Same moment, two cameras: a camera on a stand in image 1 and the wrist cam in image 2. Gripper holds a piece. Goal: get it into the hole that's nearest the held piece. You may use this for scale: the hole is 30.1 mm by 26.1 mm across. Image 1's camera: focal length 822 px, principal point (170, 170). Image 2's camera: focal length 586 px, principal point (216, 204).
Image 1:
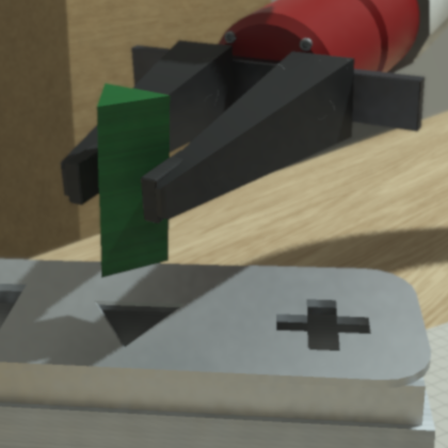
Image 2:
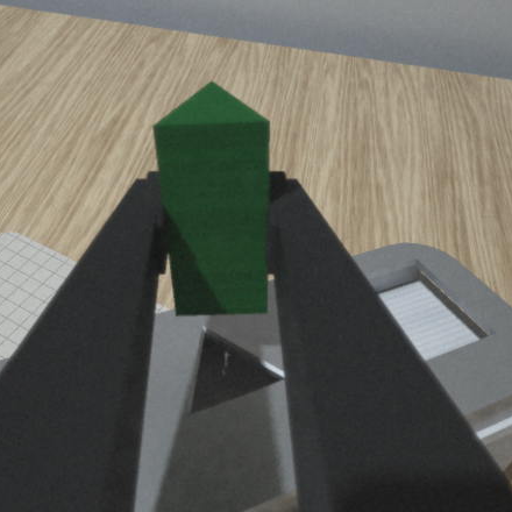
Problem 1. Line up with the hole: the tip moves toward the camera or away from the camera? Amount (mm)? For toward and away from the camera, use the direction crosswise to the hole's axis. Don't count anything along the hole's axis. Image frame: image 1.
away, 5.2 mm

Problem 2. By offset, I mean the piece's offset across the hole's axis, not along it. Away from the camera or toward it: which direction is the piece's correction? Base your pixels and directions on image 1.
Away from the camera.

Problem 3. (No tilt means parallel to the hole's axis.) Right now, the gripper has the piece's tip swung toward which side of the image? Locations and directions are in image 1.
Left

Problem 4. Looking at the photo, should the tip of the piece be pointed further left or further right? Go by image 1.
It should be pointed further right.

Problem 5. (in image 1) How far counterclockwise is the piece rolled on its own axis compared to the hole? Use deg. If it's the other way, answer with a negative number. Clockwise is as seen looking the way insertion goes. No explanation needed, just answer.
-23
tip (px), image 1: (126, 259)
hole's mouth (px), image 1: (134, 316)
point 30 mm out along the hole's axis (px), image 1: (128, 240)
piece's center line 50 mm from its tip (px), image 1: (124, 117)
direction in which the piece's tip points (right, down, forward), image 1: [-0.01, 0.92, 0.38]
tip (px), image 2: (221, 295)
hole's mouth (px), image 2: (227, 370)
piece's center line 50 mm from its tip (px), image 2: (213, 137)
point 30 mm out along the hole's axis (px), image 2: (229, 296)
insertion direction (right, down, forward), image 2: [-0.01, 0.82, 0.58]
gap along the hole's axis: 25.4 mm
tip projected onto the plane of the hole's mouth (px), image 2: (220, 357)
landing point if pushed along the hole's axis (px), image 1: (131, 325)

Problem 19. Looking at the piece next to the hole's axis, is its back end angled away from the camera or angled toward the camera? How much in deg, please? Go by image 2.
toward, 1 deg

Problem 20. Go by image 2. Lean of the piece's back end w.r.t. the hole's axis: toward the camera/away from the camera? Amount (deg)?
toward, 1 deg
